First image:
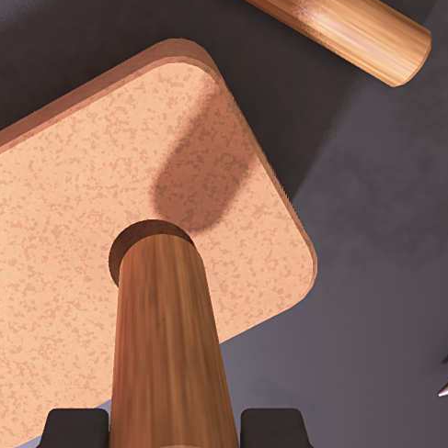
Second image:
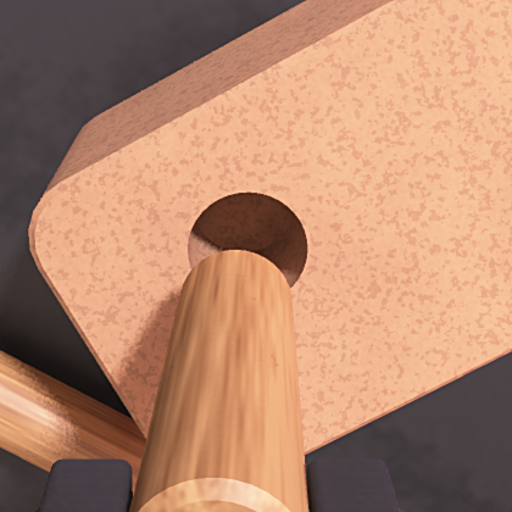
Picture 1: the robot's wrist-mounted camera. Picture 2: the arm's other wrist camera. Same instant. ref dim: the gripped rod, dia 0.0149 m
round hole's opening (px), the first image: (153, 262)
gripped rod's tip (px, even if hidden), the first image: (162, 270)
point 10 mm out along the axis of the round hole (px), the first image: (151, 284)
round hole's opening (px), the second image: (247, 249)
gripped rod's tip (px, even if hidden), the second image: (236, 300)
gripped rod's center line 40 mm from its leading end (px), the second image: (223, 468)
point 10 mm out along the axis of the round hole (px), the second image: (249, 277)
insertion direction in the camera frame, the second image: [0.00, -0.19, 0.98]
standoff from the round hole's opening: 10.8 mm
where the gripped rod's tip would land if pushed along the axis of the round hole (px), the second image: (234, 268)
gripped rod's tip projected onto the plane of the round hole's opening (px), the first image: (163, 247)
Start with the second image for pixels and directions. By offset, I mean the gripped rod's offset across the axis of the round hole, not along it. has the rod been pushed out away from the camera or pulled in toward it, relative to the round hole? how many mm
pushed out away from the camera, 2.8 mm
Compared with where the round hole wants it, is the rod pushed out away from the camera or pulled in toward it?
Pushed out
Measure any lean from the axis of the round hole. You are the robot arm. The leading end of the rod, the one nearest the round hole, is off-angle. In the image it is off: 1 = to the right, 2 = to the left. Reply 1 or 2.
1
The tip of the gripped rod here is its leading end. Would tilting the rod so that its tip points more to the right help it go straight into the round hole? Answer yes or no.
no
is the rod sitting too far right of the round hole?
no
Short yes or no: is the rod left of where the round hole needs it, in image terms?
Yes
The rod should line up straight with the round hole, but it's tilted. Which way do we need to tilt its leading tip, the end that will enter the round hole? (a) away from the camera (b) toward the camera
b
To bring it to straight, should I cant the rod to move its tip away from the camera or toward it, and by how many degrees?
Tip toward the camera, 3°
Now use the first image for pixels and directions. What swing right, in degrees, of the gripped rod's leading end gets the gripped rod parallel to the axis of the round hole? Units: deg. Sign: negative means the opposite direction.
3
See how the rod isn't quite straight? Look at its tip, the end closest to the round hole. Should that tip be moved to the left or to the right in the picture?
Right
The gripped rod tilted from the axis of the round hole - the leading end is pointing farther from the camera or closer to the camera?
closer
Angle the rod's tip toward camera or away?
away
